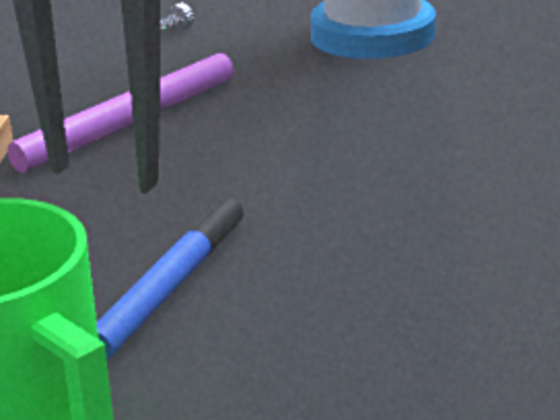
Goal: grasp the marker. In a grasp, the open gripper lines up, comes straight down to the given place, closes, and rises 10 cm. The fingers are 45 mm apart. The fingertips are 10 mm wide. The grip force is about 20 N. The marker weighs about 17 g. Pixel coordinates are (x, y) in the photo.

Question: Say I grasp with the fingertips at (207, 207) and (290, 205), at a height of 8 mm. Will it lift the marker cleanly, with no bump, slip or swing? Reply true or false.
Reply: false
